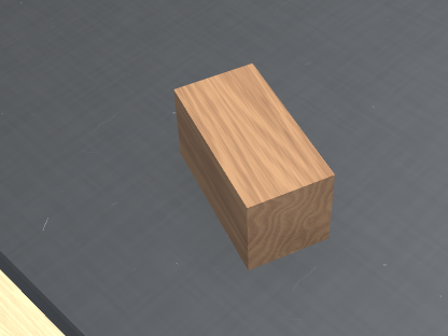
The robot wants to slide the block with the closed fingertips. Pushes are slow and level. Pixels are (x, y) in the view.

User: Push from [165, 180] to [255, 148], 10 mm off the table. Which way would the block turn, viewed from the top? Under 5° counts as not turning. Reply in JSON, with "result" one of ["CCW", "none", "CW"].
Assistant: {"result": "CW"}
